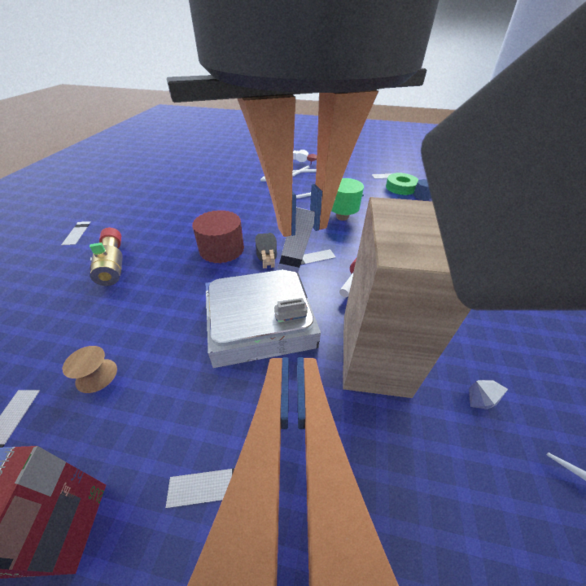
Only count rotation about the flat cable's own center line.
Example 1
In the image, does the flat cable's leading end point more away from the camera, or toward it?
away
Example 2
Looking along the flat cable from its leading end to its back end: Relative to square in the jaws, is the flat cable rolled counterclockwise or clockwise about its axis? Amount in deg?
counterclockwise, 22°
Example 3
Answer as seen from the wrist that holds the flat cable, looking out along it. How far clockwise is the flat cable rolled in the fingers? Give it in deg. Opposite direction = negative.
22
